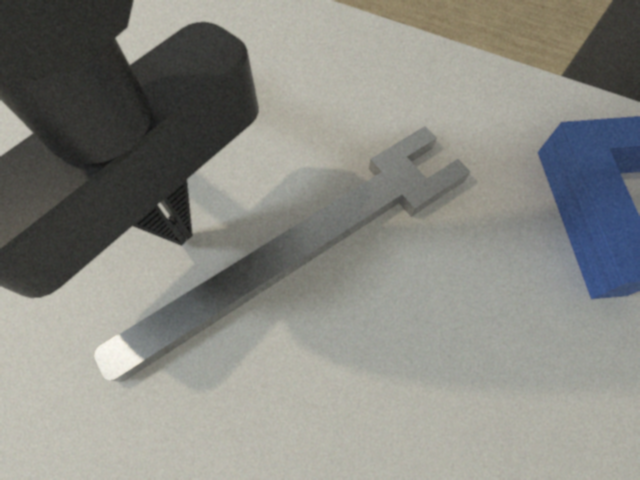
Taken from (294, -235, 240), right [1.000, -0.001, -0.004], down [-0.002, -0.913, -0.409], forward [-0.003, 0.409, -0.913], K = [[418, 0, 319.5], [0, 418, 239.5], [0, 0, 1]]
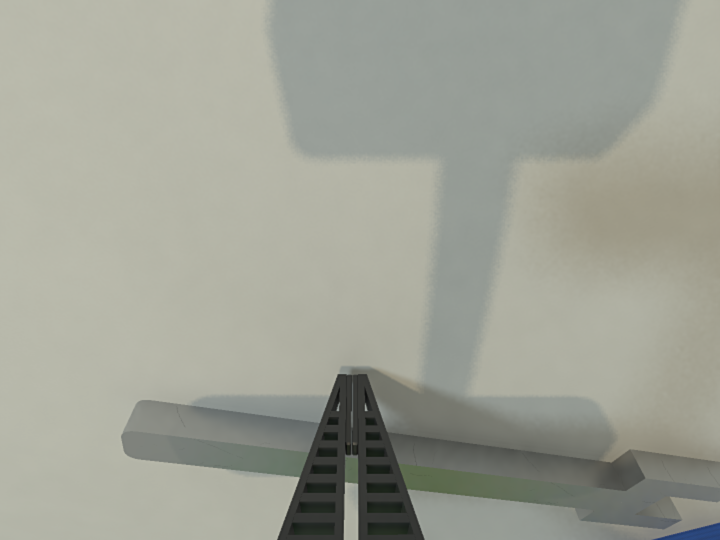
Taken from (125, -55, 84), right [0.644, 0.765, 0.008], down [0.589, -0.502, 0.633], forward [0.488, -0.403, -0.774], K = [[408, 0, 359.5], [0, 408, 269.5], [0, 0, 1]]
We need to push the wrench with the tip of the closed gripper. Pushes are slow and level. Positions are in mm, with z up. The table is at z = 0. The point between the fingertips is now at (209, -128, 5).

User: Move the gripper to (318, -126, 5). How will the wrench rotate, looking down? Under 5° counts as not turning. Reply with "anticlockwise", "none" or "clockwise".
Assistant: none

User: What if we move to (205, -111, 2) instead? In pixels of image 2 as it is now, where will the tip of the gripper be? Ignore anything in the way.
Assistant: (387, 344)
